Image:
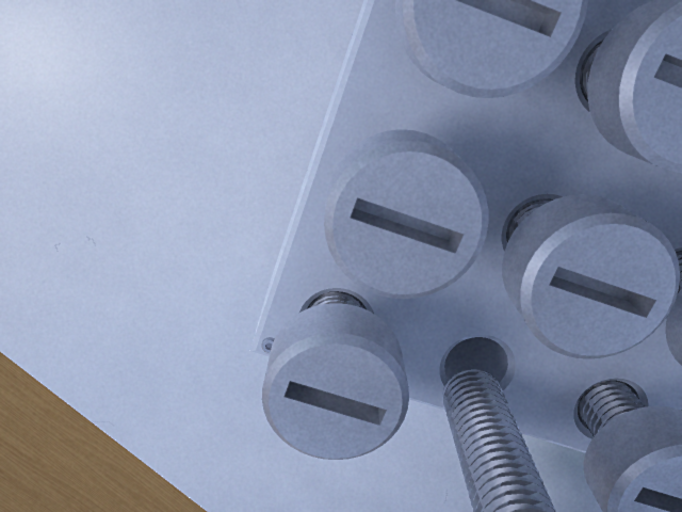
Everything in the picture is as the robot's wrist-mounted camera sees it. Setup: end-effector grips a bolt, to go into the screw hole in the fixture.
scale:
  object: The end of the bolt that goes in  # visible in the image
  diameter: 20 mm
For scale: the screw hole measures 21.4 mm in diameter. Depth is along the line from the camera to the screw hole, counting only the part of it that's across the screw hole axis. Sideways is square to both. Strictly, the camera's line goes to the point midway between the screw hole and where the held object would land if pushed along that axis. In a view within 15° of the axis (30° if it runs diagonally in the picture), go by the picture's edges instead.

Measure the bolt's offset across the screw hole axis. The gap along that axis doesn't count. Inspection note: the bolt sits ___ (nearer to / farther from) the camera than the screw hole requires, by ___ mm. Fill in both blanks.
Farther from, 7.4 mm

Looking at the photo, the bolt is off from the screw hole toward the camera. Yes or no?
No

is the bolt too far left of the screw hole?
yes

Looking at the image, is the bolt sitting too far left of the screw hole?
Yes
